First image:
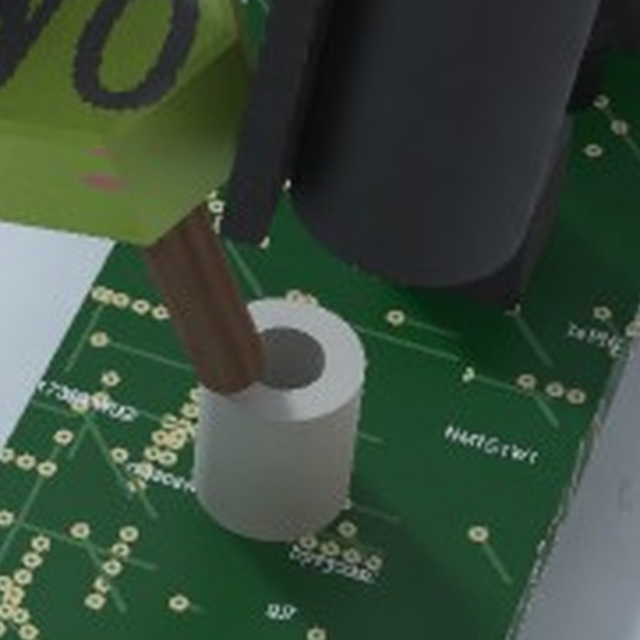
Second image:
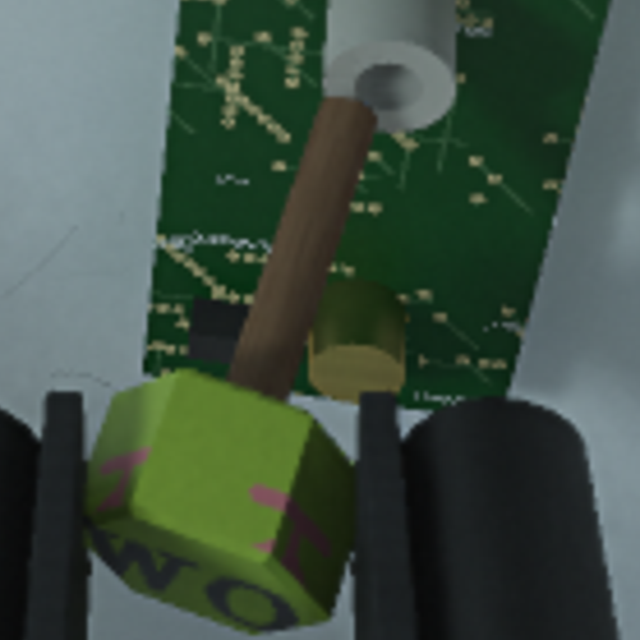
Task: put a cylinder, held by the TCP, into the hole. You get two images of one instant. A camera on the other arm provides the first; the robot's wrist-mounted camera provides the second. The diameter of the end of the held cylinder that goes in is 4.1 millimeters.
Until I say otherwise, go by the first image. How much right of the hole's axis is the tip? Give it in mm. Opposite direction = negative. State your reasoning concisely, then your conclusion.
Tip at [230, 362], hole at [284, 358]
Gap along the axis ≈ 0.8 mm
Pushed straight in, it lands at [229, 372]
Its miss has a component of 53.0 px left
Scale that way ≈ 18.25 px/mm
Offset = 53.0 / 18.25 = 2.9 mm
Answer: -2.9
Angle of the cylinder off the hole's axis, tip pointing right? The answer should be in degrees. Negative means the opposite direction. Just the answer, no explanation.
16
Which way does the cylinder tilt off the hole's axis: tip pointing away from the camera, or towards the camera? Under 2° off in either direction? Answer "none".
Away
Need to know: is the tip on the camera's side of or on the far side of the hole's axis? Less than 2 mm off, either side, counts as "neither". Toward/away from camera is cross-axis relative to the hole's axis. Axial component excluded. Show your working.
The first image: tip at [230, 362], hole at [284, 358]
The second image: tip at [349, 113], hole at [389, 87]
Let g be the gap along the axis, d the offset away from the first image's camera, and s the offset to the right in the first image
s ≈ -2.9 mm
In the first image it looks -0.5 mm out along the axis: 0.66 g + 0.75 d + 0.01 s = -0.5
In the second image it looks 1.9 mm out along the axis: 0.73 g - 0.67 d - 0.11 s = 1.9
Solving: g = 0.9 mm, d = -1.4 mm
Answer: neither
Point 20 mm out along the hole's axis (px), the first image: [313, 98]
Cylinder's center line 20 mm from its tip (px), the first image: [138, 152]
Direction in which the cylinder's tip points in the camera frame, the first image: [0.28, 0.52, 0.80]
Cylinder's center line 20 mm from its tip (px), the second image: [257, 388]
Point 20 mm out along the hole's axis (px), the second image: [380, 337]
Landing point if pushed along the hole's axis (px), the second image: [349, 104]
